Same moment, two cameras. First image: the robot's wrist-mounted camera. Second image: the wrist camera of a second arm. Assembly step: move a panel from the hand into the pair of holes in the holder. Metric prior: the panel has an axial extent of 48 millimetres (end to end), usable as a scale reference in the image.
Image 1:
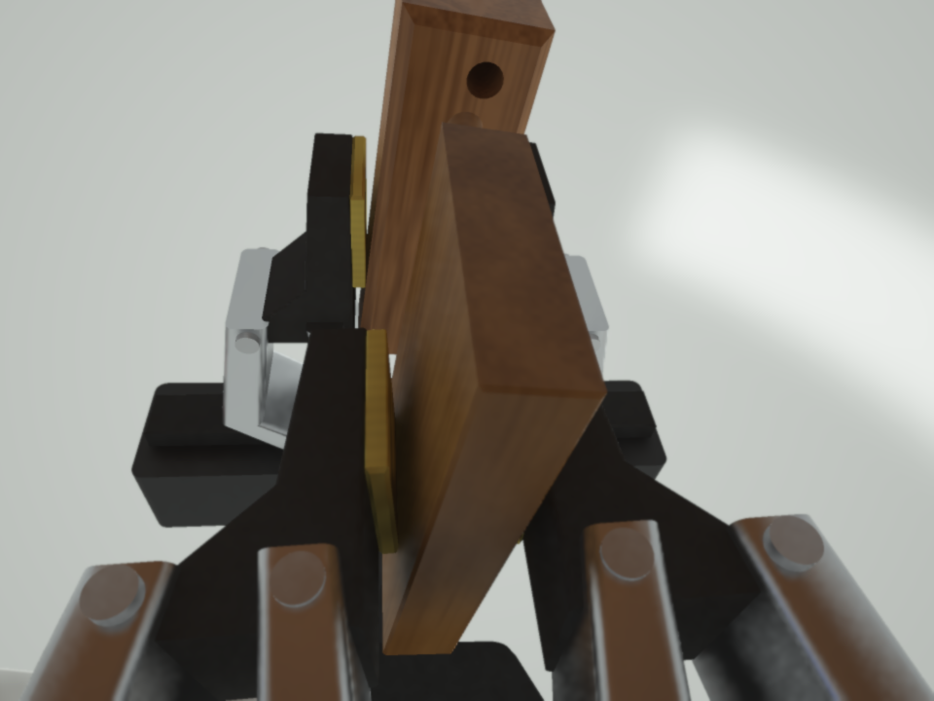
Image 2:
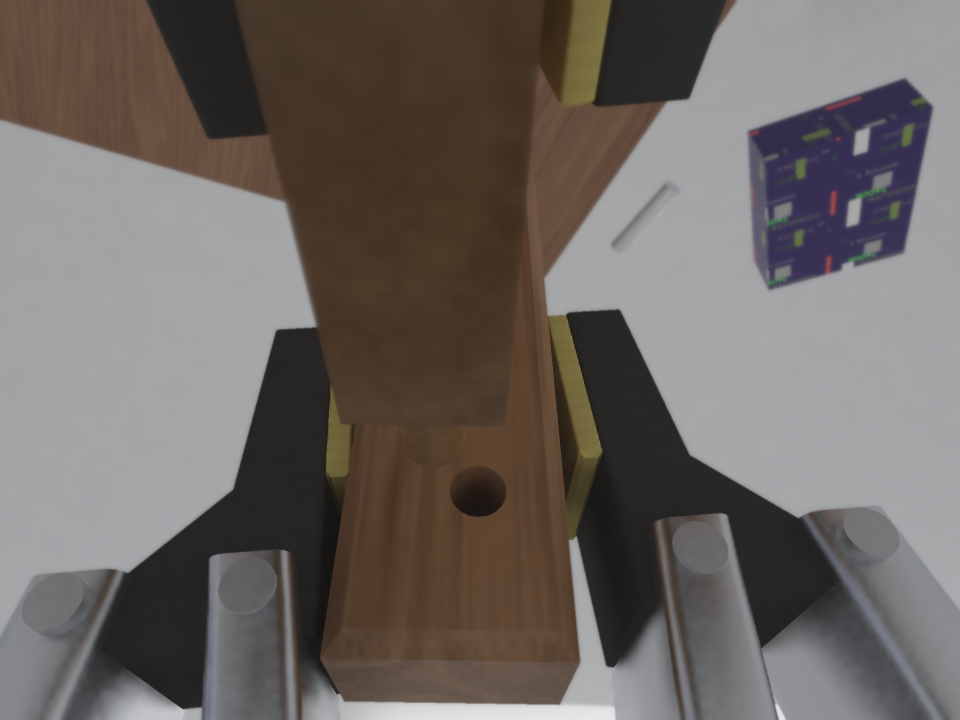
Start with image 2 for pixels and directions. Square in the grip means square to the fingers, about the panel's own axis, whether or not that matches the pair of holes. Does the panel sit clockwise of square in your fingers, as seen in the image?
Yes
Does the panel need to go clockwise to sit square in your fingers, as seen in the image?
No
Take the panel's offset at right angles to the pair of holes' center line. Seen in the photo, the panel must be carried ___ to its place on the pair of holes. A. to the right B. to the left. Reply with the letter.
A
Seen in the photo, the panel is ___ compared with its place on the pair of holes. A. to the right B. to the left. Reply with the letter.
B
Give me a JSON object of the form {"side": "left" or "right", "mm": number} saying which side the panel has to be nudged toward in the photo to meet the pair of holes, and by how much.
{"side": "right", "mm": 4}
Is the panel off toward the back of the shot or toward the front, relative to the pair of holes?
Toward the front
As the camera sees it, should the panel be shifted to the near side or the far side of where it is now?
the far side
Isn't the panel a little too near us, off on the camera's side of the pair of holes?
Yes
